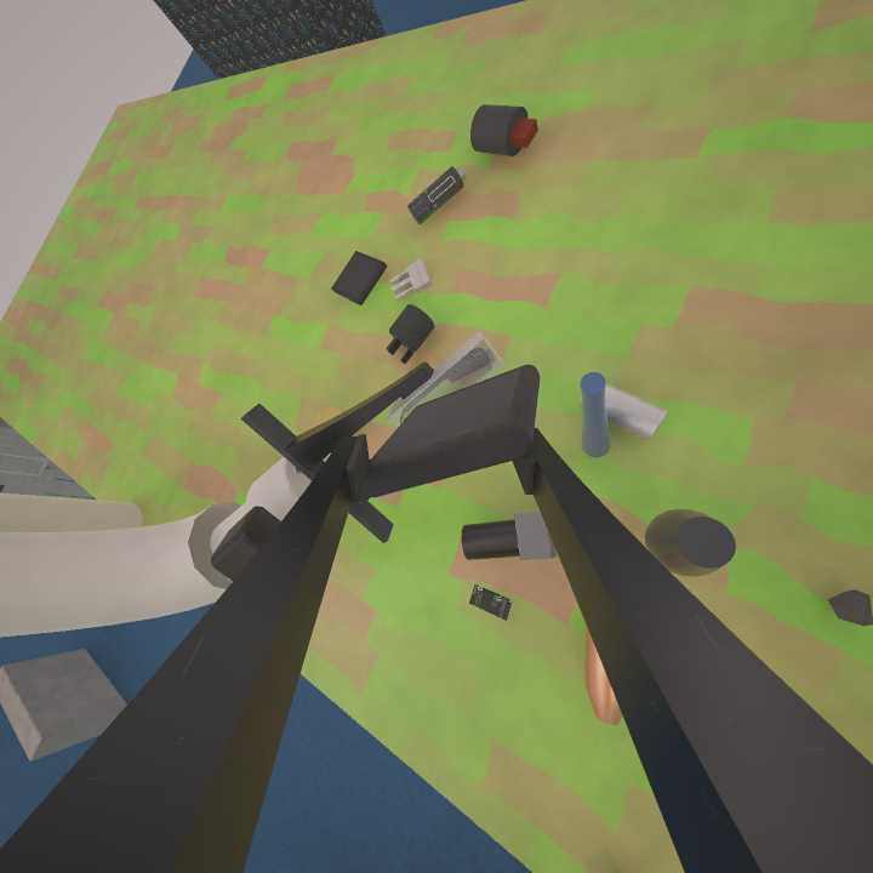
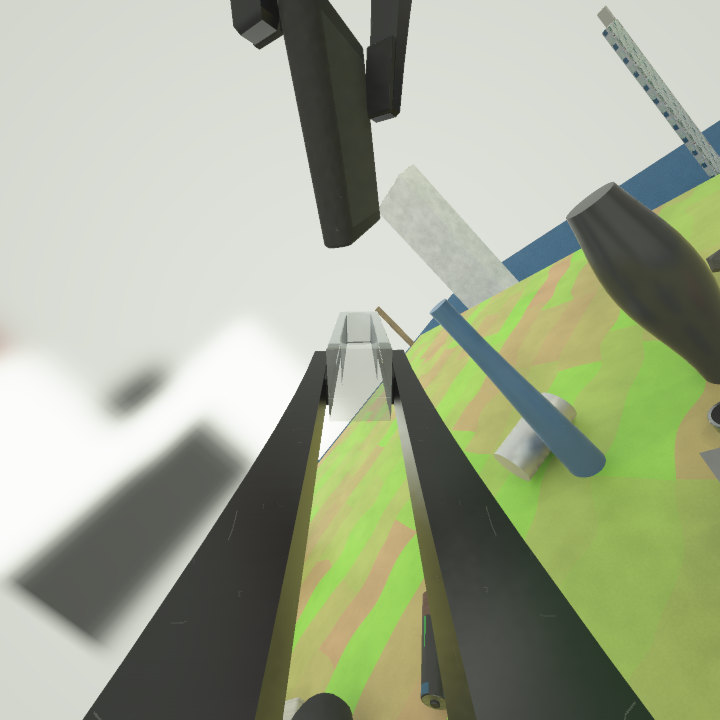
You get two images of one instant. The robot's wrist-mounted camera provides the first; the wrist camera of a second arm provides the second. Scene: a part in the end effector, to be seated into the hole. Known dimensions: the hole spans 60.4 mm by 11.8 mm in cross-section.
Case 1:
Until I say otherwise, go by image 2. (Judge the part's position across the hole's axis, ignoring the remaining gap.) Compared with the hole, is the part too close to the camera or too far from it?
Too far

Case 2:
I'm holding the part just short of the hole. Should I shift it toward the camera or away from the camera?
I should shift it toward the camera.

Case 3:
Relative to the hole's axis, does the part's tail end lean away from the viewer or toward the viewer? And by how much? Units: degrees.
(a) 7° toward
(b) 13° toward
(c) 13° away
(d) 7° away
b

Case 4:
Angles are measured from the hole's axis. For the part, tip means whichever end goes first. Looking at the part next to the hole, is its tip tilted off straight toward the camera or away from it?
Its tip is tilted off away from the camera.

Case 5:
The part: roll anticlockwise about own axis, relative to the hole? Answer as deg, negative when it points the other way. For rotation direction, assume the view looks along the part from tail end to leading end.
-15

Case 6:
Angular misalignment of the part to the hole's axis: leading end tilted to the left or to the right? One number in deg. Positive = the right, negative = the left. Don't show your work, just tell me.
8

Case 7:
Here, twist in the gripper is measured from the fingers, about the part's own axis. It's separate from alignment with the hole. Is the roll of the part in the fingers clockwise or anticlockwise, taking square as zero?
anticlockwise
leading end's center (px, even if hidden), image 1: [472, 396]
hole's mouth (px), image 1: [444, 394]
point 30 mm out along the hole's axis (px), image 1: [444, 414]
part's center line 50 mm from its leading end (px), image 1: [443, 450]
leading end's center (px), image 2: [357, 231]
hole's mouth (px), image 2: [358, 324]
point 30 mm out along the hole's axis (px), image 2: [357, 242]
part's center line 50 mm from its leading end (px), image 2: [334, 68]
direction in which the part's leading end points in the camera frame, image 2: [0.14, 0.85, 0.51]
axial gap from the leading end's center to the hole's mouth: 35.1 mm
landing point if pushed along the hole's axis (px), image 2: [358, 317]
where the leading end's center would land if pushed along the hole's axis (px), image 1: [468, 375]

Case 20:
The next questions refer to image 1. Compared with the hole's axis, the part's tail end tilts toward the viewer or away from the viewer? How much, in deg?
away, 1°
